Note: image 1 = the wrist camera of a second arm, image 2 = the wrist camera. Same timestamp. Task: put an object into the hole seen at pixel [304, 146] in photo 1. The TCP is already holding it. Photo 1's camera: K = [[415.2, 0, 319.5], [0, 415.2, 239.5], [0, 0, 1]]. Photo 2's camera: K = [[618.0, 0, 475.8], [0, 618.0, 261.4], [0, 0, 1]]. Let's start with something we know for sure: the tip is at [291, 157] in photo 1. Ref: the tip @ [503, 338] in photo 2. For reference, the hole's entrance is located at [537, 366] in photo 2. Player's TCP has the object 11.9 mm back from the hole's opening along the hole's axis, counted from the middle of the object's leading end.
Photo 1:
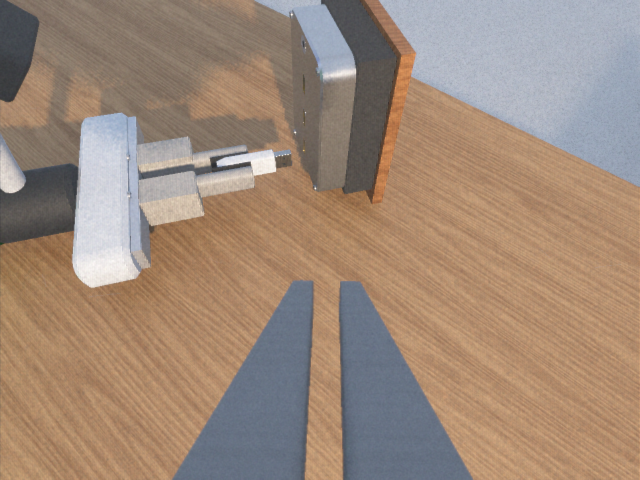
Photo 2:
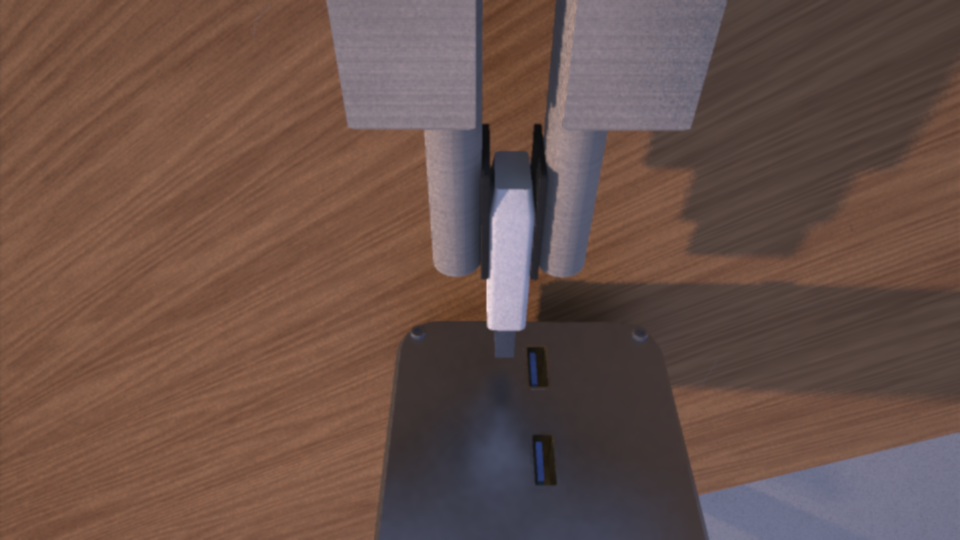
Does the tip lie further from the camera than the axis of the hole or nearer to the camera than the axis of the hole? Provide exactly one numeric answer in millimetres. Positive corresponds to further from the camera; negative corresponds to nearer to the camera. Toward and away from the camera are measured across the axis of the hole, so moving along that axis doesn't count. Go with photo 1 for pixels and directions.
-6.5

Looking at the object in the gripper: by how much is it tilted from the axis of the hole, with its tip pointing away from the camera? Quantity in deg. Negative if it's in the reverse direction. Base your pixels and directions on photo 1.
0

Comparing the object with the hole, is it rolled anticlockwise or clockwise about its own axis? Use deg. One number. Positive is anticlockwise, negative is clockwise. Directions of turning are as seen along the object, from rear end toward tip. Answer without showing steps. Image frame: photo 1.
0

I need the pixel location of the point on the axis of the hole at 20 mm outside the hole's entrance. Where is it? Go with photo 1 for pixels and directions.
[277, 151]

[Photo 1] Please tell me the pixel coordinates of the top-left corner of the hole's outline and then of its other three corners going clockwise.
[303, 137], [305, 142], [305, 154], [303, 150]

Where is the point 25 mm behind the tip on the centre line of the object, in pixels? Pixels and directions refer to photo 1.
[255, 163]

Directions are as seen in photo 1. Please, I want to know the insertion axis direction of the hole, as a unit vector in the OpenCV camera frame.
[0.96, -0.21, 0.17]

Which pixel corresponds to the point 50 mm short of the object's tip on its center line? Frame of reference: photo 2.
[512, 172]

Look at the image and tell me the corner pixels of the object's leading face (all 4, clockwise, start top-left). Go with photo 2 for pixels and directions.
[494, 318], [512, 319], [513, 358], [495, 358]

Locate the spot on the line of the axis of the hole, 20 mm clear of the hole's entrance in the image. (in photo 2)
[543, 316]

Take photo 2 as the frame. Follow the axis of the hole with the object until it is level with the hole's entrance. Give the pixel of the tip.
[502, 366]

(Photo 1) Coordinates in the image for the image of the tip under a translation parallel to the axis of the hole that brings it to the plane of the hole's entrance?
[307, 154]
